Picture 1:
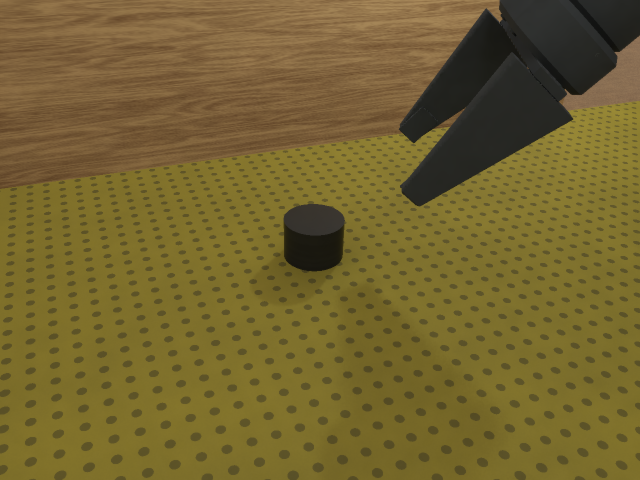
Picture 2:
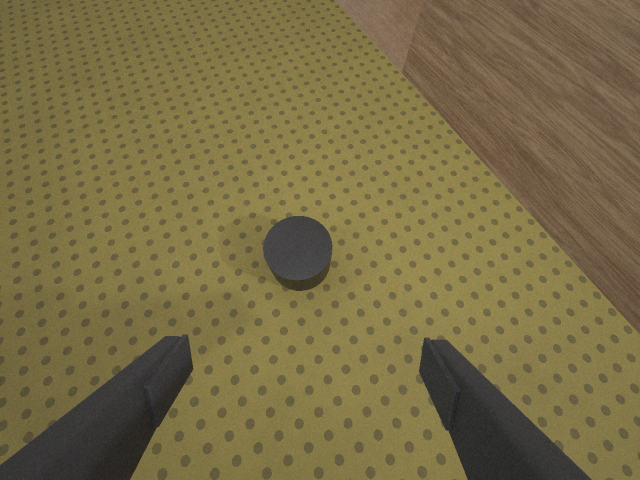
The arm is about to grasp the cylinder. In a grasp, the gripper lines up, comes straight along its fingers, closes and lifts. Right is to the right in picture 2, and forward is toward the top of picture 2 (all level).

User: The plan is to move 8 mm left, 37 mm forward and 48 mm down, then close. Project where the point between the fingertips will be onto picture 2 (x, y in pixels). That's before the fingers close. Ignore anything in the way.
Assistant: [297, 284]

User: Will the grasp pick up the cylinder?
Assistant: No.

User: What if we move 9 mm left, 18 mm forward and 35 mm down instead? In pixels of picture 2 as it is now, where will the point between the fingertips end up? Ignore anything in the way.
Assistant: [291, 314]

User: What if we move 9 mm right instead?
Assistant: [329, 353]

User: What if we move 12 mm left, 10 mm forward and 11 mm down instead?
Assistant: [278, 326]

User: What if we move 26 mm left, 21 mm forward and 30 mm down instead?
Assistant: [258, 307]

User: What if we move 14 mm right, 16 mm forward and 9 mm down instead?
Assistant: [339, 313]

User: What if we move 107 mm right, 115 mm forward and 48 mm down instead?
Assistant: [464, 175]

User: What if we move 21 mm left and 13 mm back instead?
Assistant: [245, 391]
